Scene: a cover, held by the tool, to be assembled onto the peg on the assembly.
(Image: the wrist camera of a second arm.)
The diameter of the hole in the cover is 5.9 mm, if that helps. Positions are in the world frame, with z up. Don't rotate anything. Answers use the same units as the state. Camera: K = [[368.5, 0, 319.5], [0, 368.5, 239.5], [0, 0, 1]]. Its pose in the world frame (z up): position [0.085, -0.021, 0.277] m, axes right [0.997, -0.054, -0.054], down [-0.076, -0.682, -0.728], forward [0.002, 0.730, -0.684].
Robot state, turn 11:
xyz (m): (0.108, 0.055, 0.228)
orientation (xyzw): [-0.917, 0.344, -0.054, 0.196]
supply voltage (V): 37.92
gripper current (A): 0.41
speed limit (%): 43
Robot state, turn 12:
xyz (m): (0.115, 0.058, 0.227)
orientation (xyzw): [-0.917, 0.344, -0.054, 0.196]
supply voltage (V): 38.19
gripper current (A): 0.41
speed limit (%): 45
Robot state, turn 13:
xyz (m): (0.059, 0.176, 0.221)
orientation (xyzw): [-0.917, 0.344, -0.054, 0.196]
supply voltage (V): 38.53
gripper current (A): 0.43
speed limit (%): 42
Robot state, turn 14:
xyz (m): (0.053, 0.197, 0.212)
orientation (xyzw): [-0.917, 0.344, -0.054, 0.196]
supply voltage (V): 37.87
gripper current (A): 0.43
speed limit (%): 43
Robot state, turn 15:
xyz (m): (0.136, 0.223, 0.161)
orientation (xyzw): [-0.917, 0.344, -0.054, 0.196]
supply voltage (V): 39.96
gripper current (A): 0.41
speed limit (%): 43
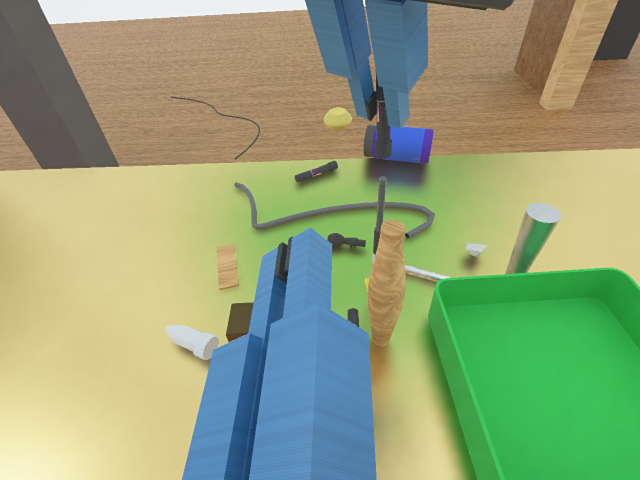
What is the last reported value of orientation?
[-0.917, 0.344, -0.054, 0.196]
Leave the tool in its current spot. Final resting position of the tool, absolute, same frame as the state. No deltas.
(0.136, 0.223, 0.161)
